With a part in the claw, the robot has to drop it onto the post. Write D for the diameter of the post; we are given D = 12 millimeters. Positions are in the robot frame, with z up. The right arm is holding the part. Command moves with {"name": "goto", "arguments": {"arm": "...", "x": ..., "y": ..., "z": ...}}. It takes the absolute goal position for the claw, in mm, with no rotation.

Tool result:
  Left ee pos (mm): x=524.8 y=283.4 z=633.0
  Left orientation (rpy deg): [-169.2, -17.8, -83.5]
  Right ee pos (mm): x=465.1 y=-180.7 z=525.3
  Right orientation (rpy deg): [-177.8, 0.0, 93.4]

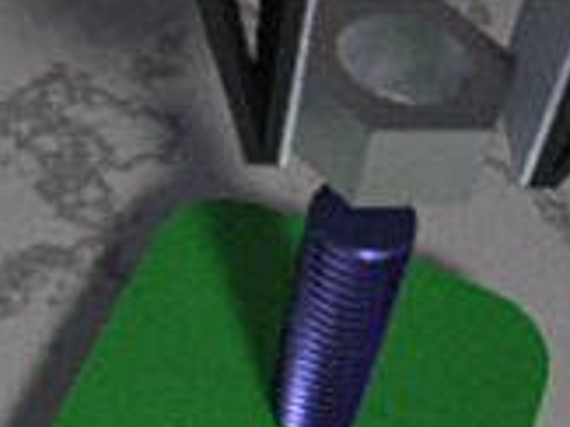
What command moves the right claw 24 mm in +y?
{"name": "goto", "arguments": {"arm": "right", "x": 465.1, "y": -156.7, "z": 525.3}}

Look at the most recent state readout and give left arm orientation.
[-169.2, -17.8, -83.5]

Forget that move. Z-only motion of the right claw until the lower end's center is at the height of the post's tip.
{"name": "goto", "arguments": {"arm": "right", "x": 465.1, "y": -180.7, "z": 513.2}}
